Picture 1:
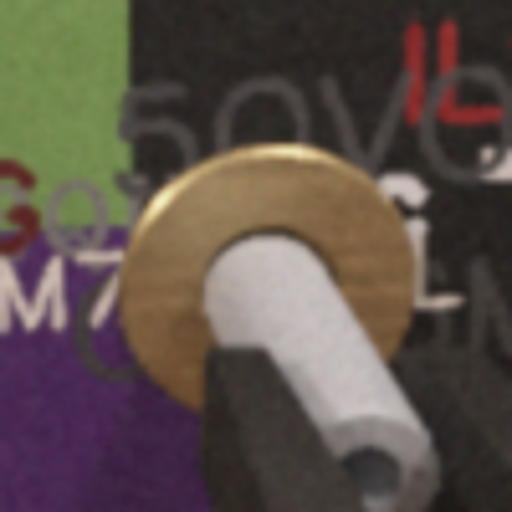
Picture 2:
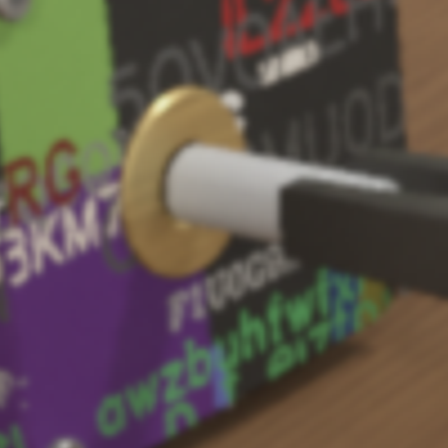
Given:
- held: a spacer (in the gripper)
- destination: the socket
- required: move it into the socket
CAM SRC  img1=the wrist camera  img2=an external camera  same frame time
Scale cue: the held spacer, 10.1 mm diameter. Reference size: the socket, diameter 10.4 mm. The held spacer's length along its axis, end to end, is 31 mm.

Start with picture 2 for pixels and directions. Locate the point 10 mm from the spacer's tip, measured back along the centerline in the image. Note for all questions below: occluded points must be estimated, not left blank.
(252, 196)
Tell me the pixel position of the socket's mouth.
(188, 184)
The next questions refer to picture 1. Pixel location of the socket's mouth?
(269, 290)
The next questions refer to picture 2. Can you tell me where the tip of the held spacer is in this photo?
(193, 184)
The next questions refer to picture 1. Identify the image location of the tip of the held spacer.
(265, 294)
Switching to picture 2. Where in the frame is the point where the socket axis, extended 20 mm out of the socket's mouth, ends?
(310, 206)
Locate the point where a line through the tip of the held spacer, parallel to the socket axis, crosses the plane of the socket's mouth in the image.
(184, 182)
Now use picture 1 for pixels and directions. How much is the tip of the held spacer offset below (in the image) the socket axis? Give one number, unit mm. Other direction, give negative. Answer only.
-0.3
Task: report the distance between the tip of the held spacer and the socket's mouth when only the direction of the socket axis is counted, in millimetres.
1.5
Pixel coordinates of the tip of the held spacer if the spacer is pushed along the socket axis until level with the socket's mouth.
(261, 287)
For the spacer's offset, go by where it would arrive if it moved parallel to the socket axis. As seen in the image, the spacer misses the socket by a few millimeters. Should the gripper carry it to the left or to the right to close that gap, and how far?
To the right, 0.7 mm
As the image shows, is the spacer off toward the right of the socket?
No
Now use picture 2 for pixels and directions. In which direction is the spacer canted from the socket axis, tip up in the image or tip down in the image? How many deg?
1° up
